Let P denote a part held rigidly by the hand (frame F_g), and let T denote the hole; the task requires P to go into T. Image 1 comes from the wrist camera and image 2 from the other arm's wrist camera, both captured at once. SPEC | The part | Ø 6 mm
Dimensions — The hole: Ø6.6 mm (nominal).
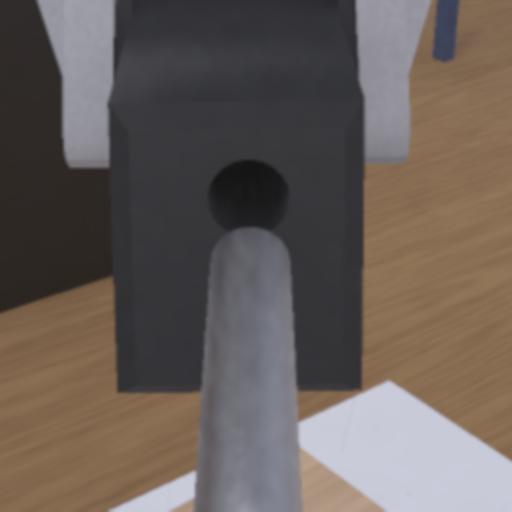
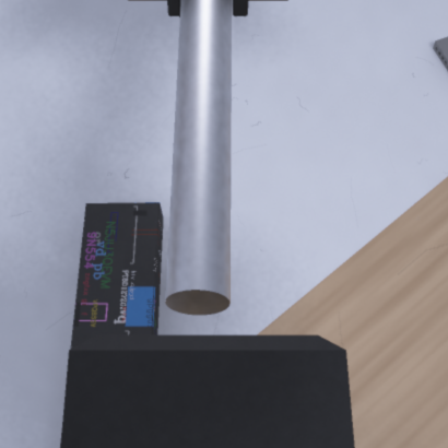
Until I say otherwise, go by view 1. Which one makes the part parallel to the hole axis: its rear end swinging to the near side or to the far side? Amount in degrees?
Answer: 2° to the near side
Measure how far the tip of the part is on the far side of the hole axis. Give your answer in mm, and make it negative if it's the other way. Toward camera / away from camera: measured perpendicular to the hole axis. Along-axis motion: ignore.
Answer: +2.7
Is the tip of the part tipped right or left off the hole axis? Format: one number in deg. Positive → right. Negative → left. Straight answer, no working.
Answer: +1
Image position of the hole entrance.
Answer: [248, 198]
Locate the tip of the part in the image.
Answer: [250, 263]
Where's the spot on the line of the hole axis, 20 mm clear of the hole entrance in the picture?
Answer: [252, 328]
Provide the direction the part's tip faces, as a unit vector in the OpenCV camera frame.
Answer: [0.01, -0.24, 0.97]
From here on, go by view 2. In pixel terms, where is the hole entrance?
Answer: [197, 356]
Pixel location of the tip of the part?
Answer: [197, 303]
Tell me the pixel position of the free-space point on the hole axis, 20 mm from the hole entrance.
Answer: [198, 156]
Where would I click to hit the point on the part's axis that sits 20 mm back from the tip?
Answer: [202, 127]
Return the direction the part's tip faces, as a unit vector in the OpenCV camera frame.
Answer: [-0.02, 0.89, -0.46]
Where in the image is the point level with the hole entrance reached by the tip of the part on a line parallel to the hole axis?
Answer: [197, 364]
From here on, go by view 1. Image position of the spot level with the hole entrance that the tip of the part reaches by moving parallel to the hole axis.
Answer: [249, 229]
